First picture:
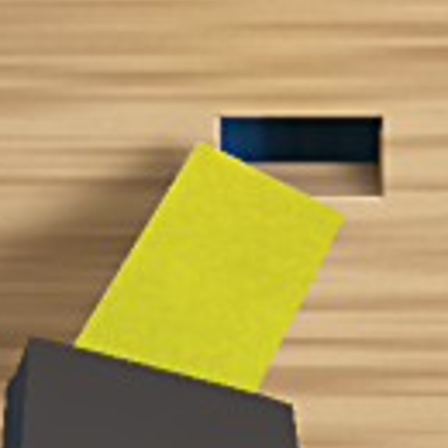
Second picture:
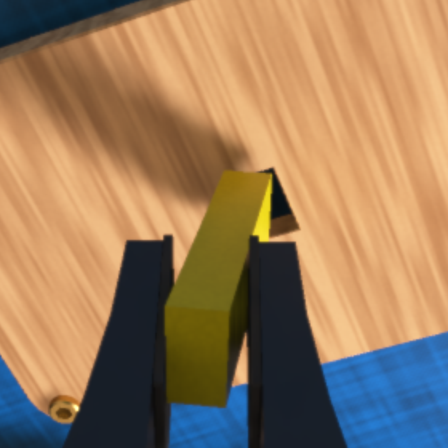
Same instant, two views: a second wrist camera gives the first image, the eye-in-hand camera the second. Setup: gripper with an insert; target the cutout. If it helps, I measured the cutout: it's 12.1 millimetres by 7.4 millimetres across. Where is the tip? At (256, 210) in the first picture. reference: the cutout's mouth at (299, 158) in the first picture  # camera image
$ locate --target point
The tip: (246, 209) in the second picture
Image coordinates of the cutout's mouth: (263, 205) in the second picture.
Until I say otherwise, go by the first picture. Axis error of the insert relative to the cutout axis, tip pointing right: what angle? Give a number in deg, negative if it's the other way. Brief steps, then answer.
Tip at (256, 210)
10 mm back along its center line: (210, 292)
If it were straight, that would be at (252, 295)
The difference has a component of 41.5 px left
At about 14.32 px/mm, that's 41.5 / 14.32 = 2.9 mm
Its rear end leans asin(2.9 / 10) = 17° that way, so its tip points right
Final answer: 17
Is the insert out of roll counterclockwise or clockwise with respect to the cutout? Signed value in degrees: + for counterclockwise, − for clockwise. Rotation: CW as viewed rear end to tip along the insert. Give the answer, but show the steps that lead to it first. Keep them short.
Across its tip, its midline runs from (184, 173) to (328, 247)
Matched to the cutout, that would run from (180, 196) to (333, 224)
So it's rolled about 21° clockwise
Final answer: -21
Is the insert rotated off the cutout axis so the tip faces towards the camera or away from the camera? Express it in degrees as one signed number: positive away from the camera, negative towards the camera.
-1
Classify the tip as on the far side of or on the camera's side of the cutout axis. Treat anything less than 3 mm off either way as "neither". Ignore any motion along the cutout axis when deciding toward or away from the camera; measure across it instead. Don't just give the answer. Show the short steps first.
The first picture: tip at (256, 210), cutout at (299, 158)
The second picture: tip at (246, 209), cutout at (263, 205)
Let g be the gap along the axis, d the offset away from the first picture's camera, and s the offset to the right in the first picture
s ≈ -3.0 mm
In the first picture it looks 3.9 mm out along the axis: 0.58 g + 0.82 d + 0.01 s = 3.9
In the second picture it looks -2.6 mm across the axis (right is positive): -0.95 d + 0.3 s = -2.6
Solving: g = 4.2 mm, d = 1.8 mm
Final answer: neither
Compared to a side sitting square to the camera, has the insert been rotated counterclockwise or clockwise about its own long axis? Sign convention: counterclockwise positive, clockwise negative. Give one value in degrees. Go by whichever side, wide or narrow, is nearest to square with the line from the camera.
3
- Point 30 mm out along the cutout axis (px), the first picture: (292, 430)
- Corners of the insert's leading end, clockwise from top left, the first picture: (199, 140), (345, 214), (311, 279), (170, 206)
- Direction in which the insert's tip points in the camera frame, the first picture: [0.35, -0.57, 0.74]
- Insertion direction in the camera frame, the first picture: [0.07, -0.60, 0.80]
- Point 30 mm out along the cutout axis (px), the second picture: (263, 339)
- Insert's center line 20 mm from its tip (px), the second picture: (228, 261)
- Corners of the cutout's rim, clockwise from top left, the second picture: (227, 181), (273, 167), (299, 229), (254, 241)
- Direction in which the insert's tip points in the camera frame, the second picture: [0.13, -0.30, 0.95]
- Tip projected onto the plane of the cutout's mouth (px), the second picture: (246, 193)
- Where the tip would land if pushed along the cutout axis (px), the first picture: (257, 176)
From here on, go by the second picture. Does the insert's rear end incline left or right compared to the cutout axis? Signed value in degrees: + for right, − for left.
-6
